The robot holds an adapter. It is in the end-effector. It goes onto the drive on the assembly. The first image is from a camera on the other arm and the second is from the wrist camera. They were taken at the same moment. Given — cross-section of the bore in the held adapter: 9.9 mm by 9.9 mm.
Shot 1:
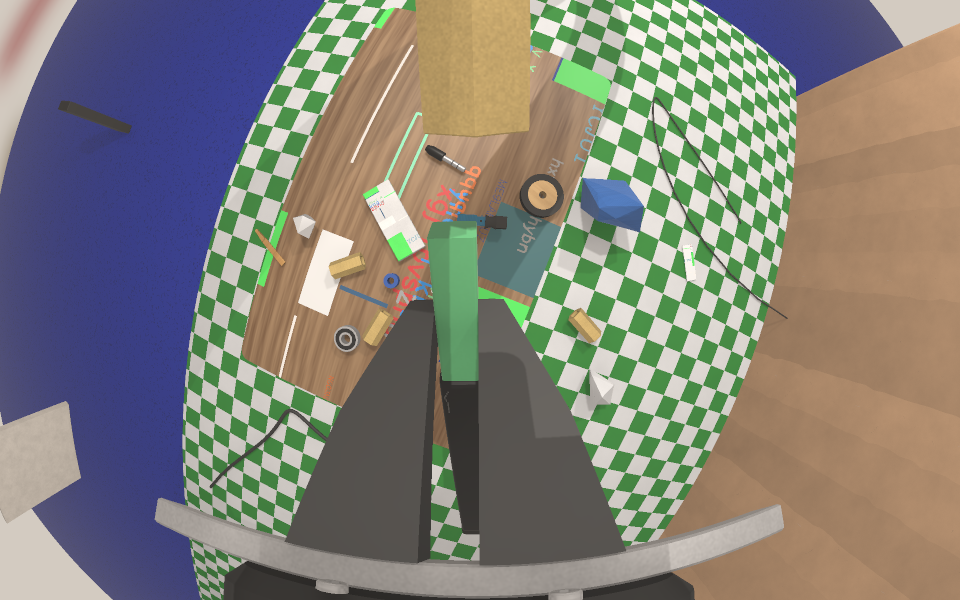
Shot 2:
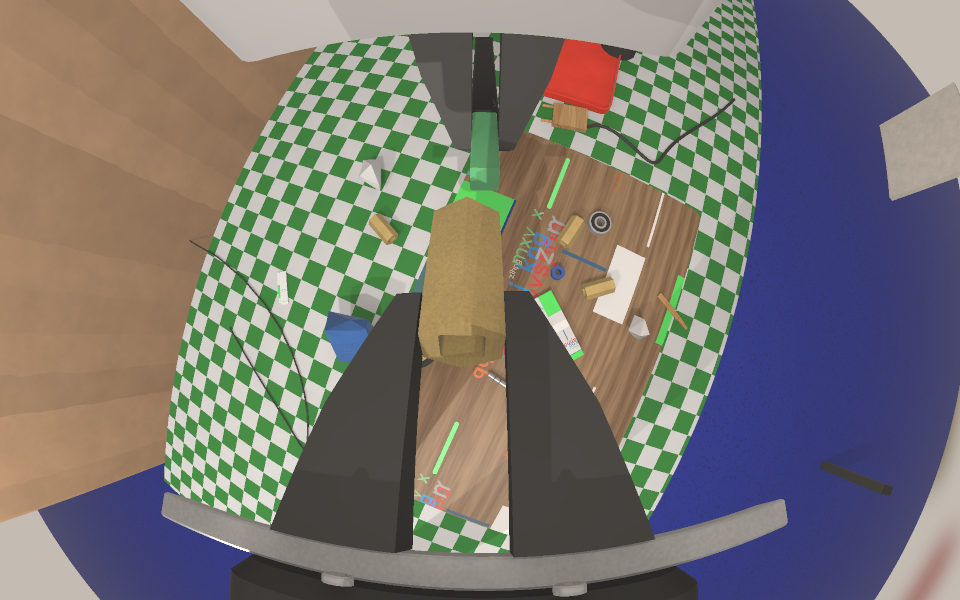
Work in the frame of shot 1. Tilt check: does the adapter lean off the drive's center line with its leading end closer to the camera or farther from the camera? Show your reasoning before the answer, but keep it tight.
If it were straight, the adapter would be seen about 85° from end-on
It's seen about 80° from end-on
Its tail end leans 85 - 80 = 5° closer to the camera, so its leading end points farther from the camera
Answer: farther
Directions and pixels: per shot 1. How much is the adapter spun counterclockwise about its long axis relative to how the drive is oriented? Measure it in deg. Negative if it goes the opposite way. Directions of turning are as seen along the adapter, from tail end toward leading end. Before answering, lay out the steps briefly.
Across its leading end, its midline runs from [428, 129] to [526, 127]
Matched to the drive, that would run from [428, 129] to [525, 127]
So it's rolled about 1° clockwise
Answer: -1
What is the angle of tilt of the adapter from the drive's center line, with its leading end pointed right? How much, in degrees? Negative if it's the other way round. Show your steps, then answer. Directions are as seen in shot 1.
Leading end at [476, 127]
20 mm back along its center line: [474, 21]
If it were straight, that would be at [474, 23]
The difference has a component of 0.9 px left
At about 5.78 px/mm, that's 0.9 / 5.78 = 0.2 mm
Its tail end leans asin(0.2 / 20) = 1° that way, so its leading end points right
Answer: 1
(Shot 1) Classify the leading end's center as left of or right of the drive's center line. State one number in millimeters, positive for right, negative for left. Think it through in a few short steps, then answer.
Leading end at [476, 127], drive at [452, 229]
Gap along the axis ≈ 20.3 mm
Pushed straight on, it lands at [478, 227]
Its miss has a component of 26.0 px right
Scale that way ≈ 4.96 px/mm
Offset = 26.0 / 4.96 = 5.2 mm
Answer: 5.2
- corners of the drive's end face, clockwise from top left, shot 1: [432, 221], [476, 220], [476, 237], [426, 239]
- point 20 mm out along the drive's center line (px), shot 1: [448, 129]
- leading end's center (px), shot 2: [466, 224]
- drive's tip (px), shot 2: [484, 179]
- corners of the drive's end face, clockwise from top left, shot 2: [469, 167], [500, 168], [498, 190], [470, 190]
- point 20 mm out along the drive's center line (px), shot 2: [485, 223]
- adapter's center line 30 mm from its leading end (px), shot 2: [463, 311]
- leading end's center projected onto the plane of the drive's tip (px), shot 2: [468, 180]
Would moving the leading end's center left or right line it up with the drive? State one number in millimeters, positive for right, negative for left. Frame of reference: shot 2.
5.2
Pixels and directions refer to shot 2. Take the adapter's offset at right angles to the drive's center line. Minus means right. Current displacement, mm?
5.2 mm
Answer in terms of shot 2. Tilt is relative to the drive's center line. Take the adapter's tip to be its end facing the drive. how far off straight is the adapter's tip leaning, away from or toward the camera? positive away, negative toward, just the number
+5°
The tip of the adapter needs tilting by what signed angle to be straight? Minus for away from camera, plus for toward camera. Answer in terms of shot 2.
+5°
